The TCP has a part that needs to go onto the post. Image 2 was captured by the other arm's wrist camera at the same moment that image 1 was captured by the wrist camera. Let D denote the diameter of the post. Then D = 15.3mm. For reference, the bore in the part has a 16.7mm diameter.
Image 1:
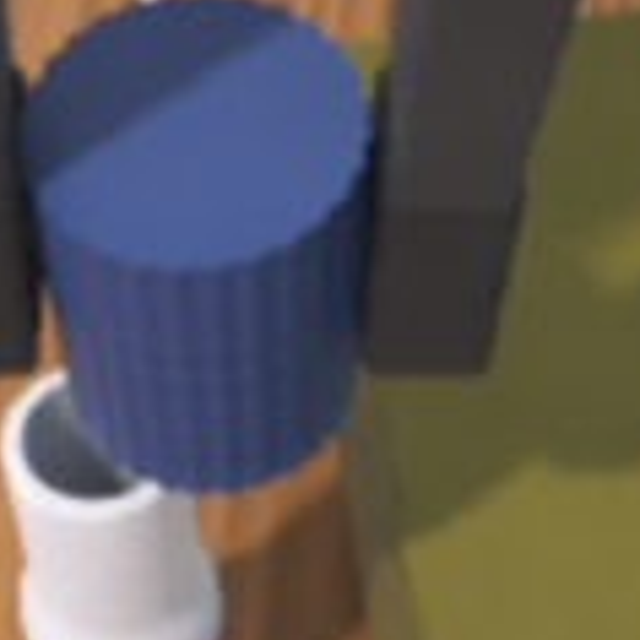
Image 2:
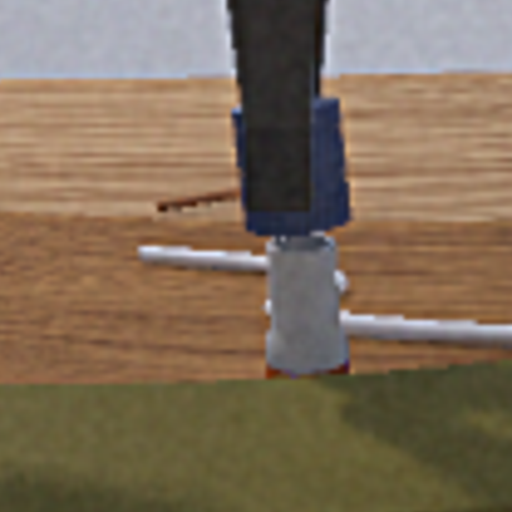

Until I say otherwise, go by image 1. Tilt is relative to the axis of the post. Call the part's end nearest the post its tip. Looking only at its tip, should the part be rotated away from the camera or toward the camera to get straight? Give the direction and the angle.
Toward the camera, 3.4°
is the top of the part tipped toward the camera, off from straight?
yes
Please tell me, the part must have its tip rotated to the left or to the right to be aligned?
To the left.
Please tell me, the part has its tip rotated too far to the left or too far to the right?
Too far to the right.
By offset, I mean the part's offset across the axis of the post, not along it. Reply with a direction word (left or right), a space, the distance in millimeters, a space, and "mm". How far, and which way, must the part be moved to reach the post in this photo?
left 10 mm
